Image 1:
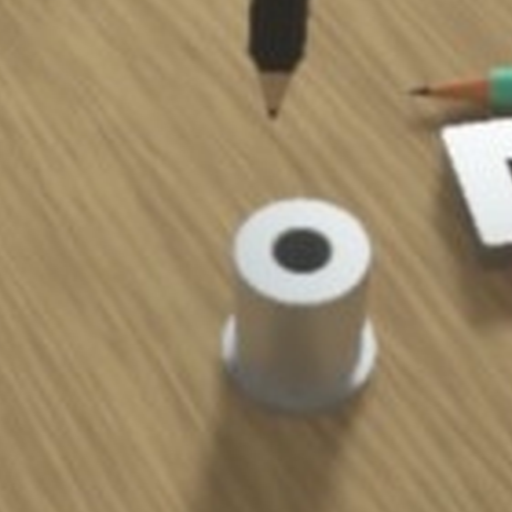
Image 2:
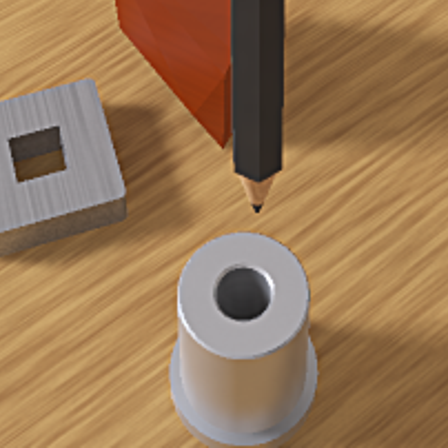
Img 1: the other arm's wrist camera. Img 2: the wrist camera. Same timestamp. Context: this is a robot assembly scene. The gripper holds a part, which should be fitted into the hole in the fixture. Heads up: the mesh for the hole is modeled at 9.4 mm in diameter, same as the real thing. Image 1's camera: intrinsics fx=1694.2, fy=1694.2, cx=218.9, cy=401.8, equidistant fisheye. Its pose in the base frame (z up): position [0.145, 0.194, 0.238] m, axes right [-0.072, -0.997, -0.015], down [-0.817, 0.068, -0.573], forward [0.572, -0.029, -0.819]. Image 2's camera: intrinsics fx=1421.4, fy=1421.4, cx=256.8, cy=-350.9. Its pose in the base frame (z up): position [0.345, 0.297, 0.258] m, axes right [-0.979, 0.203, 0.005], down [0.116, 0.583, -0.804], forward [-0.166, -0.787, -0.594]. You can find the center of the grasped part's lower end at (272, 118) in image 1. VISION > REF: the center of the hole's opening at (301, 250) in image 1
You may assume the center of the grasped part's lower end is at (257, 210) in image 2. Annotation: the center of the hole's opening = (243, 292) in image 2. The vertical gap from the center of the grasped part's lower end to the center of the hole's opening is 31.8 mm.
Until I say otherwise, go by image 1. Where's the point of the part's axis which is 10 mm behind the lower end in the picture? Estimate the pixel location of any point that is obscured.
(275, 69)

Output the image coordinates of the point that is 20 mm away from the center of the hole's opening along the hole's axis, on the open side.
(304, 165)

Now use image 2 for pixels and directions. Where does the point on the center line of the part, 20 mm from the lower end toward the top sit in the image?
(257, 127)

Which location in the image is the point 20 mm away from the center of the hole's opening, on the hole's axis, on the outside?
(243, 225)

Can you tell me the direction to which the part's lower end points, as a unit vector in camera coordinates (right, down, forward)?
[0.00, 0.82, 0.57]

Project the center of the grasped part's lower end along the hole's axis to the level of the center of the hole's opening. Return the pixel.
(256, 320)

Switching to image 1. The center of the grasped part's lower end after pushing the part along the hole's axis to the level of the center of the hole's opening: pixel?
(270, 257)

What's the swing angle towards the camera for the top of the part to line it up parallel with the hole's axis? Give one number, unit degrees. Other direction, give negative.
0

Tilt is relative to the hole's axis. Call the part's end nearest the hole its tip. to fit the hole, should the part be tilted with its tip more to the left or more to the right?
right

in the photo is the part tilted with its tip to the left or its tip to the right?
left

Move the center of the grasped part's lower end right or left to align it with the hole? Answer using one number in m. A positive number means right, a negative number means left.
0.0050

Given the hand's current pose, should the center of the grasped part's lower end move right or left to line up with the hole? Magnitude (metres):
0.0050 m right

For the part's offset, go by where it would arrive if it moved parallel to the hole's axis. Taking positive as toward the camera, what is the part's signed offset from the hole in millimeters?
+1.7 mm
